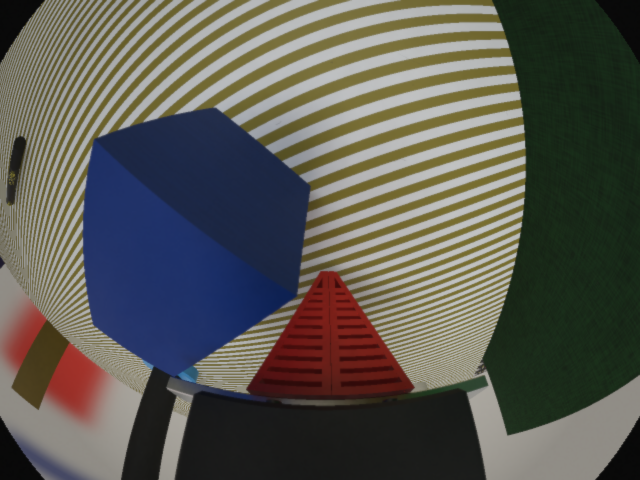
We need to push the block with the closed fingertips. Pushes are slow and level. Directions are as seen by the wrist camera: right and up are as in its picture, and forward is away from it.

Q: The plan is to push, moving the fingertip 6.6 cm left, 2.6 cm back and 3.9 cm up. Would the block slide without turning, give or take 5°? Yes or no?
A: No

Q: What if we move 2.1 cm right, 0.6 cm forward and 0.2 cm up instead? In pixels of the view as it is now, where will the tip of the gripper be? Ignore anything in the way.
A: (363, 271)

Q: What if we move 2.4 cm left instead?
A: (285, 276)

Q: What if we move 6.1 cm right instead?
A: (429, 273)

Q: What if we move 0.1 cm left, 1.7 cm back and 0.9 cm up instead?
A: (327, 264)
